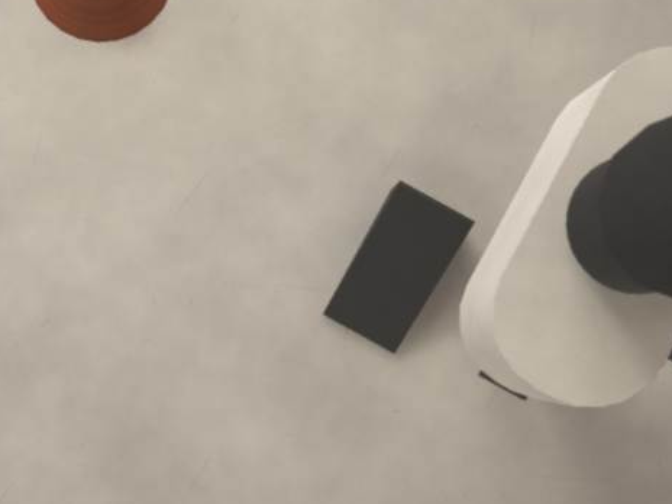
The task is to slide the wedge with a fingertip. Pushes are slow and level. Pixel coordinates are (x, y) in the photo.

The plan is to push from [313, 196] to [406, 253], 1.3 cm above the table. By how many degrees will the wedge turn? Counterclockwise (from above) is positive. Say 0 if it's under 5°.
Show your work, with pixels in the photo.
In the photo, it goes mostly right.
The center of mass is at [405, 252].
The push's line passes through the center of mass.
Pushing right, through the center of mass, slides it with almost no turn.
Answer: 0
